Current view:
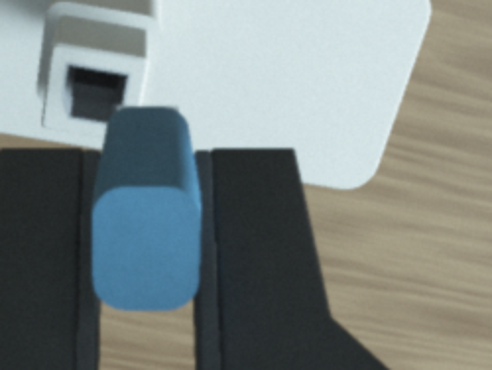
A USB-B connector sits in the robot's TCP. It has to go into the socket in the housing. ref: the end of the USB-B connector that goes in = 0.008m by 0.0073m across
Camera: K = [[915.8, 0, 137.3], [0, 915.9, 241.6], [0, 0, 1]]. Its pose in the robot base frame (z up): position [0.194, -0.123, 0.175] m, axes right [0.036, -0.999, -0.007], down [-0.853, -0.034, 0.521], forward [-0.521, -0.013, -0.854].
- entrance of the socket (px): (93, 95)
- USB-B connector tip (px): (147, 131)
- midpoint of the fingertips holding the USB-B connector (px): (146, 173)
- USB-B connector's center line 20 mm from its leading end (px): (147, 175)
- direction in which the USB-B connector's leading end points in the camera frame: [0.01, -0.36, 0.93]
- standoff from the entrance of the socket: 10.3 mm
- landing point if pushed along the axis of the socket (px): (147, 101)
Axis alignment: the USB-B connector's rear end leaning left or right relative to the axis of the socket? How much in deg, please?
1.1° left
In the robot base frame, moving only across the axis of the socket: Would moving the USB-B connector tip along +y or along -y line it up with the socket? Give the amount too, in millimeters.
7.6 mm +y
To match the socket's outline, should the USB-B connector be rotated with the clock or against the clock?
with
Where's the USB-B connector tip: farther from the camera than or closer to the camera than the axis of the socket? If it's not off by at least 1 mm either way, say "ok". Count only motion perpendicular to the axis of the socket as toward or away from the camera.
ok
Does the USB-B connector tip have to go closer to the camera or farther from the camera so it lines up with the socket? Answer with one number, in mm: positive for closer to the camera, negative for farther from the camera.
0.5
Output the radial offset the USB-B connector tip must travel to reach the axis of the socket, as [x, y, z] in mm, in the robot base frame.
[0.7, 7.6, 0.0]
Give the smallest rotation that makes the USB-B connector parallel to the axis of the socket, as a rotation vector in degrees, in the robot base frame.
[1, -10, 0]
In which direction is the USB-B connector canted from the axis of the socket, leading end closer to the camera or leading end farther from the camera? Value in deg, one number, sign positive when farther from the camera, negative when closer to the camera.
10.4
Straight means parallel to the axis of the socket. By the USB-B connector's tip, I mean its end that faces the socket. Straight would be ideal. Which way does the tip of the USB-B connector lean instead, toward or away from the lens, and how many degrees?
Away from the lens, 10.4°
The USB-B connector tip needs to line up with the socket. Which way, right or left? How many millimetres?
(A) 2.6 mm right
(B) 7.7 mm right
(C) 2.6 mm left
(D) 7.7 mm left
D
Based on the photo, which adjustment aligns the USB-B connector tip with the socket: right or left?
left
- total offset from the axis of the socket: 7.7 mm
